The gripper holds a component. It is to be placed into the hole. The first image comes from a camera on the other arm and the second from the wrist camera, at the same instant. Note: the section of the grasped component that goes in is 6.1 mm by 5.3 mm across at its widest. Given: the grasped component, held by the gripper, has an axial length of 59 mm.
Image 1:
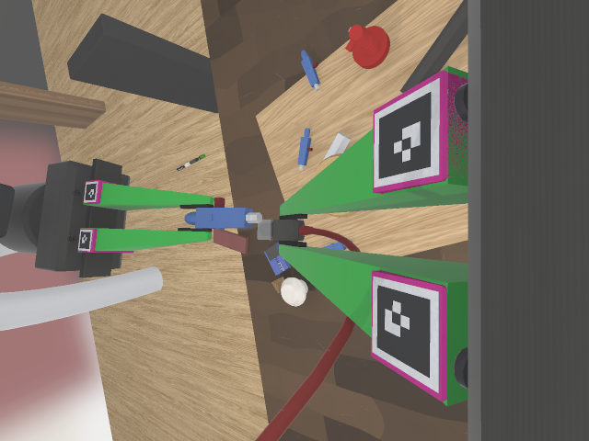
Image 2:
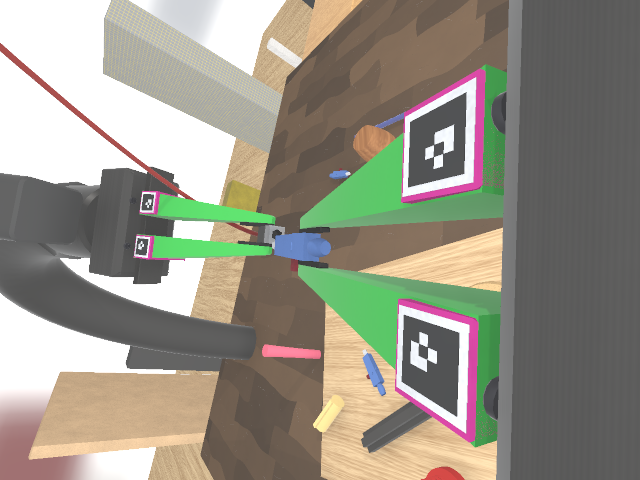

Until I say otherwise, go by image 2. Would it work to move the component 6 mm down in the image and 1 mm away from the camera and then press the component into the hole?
No. That move goes the wrong way. Turn the component 2° clockwise, as seen from its rear end. Shift the component 6 mm up in the image and 1 mm away from the camera. Then guide it straight in.
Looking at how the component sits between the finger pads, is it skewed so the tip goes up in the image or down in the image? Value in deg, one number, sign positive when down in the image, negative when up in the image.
0
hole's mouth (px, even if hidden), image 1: (262, 229)
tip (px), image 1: (259, 217)
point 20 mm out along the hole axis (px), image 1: (235, 229)
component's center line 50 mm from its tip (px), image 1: (196, 218)
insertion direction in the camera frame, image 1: [0.86, 0.00, -0.51]
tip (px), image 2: (276, 245)
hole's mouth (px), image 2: (276, 234)
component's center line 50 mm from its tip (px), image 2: (315, 247)
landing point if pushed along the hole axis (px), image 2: (274, 245)
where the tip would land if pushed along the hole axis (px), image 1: (262, 217)
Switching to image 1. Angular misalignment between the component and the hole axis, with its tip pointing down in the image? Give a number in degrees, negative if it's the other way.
0
